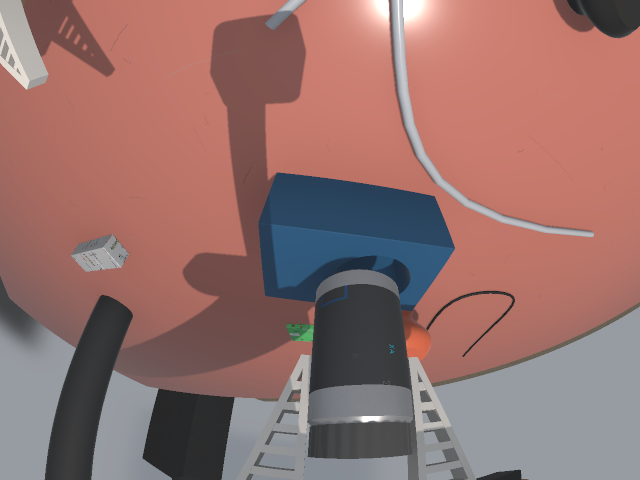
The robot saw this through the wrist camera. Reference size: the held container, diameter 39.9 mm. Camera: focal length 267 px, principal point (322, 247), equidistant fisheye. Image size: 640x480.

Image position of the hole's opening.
(371, 282)
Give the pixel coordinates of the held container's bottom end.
(357, 292)
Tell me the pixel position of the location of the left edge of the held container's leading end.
(320, 294)
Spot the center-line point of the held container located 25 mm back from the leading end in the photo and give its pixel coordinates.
(358, 339)
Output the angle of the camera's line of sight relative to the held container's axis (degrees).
55.3
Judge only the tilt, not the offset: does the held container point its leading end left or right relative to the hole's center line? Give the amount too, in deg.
1.2° left
